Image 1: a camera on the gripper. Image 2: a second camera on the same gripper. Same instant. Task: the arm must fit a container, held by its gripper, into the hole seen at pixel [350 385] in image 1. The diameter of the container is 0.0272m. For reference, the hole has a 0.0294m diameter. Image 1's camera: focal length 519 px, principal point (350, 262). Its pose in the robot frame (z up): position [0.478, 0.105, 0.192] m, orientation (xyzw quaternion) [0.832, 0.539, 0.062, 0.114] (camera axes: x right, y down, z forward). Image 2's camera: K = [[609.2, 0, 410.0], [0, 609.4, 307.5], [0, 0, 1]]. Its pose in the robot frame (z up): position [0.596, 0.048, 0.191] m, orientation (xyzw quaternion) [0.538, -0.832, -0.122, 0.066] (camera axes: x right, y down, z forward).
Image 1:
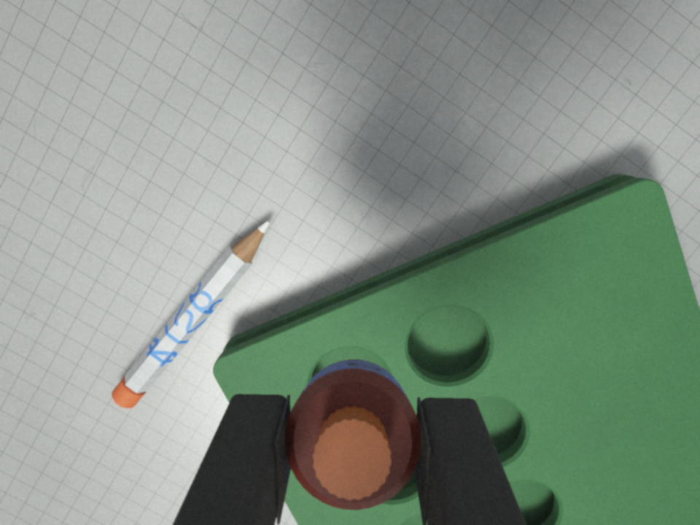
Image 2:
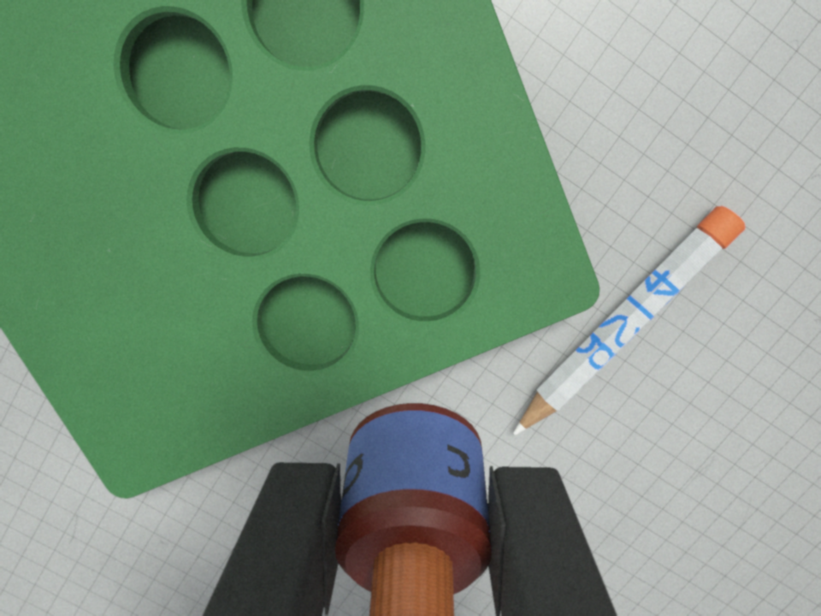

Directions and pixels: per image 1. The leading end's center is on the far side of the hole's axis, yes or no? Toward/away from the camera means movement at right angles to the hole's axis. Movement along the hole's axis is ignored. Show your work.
Image 1: leading end at (353, 414), hole at (350, 385)
Image 2: leading end at (415, 442), hole at (425, 273)
Let g be the gap along the axis, d the offset away from image 1's camera, and s the offset to the right in image 1
s ≈ 1.2 mm
In image 1 it looks 6.7 mm out along the axis: 0.47 g + 0.88 d - 0.01 s = 6.7
In image 2 it looks 35.0 mm out along the axis: 0.22 g - 0.97 d - 0.04 s = 35.0
Solving: g = 57.5 mm, d = -23.1 mm
So: No

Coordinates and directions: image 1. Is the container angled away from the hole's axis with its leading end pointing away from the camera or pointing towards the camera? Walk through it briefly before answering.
Leading end at (353, 414)
30 mm back along its center line: (352, 445)
If it were straight, that would be at (351, 498)
The difference has a component of 46.6 px towards the camera
At about 4.51 px/mm, that's 46.6 / 4.51 = 10.3 mm
Its tail end leans asin(10.3 / 30) = 20° that way, so its leading end points away from the camera
So: Away
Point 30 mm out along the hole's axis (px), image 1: (348, 433)
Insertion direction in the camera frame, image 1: [0.02, -0.26, 0.97]
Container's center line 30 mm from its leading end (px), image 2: (412, 580)
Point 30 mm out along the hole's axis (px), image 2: (425, 301)
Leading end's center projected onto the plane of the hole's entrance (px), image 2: (418, 349)
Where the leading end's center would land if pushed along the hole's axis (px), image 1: (355, 327)

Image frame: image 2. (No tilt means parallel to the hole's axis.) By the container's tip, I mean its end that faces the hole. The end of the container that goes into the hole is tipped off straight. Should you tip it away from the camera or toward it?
away
